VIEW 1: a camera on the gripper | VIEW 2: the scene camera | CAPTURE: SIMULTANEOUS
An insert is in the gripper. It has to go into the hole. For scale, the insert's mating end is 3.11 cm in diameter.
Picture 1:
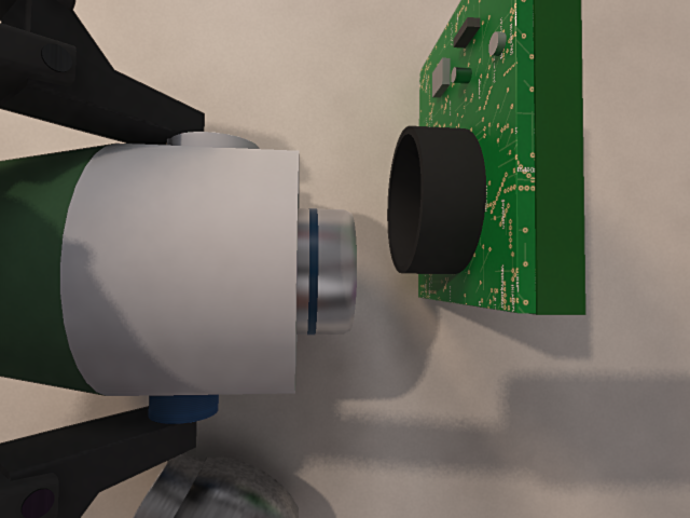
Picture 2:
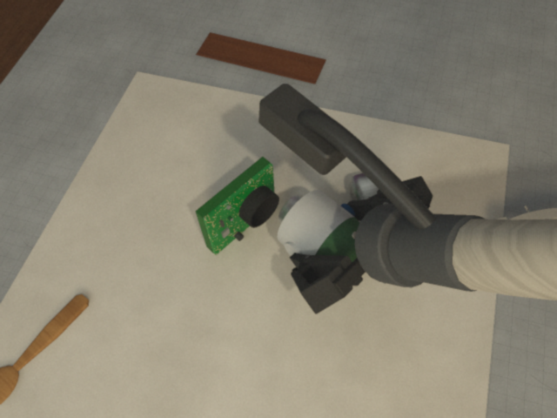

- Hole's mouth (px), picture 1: (402, 201)
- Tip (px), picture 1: (349, 272)
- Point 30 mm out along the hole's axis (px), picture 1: (284, 197)
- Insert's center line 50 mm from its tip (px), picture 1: (142, 269)
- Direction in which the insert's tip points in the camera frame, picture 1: [0.99, 0.02, 0.10]
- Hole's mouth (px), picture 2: (264, 211)
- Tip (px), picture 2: (290, 207)
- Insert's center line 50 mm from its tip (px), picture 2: (331, 242)
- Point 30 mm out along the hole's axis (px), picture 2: (288, 231)
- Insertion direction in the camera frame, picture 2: [-0.71, -0.59, 0.39]
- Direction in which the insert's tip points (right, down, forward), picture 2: [-0.71, -0.59, 0.39]
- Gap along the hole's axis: 14 mm
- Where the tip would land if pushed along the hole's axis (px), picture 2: (279, 198)
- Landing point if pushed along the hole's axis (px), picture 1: (402, 272)

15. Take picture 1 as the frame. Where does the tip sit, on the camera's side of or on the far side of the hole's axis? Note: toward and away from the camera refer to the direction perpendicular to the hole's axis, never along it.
Camera's side

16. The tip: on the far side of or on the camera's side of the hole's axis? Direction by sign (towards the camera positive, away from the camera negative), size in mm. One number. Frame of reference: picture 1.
2

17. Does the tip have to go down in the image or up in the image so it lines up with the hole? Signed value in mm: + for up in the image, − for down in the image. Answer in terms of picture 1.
18

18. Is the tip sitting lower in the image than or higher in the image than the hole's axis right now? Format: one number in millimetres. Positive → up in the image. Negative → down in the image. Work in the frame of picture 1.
-18
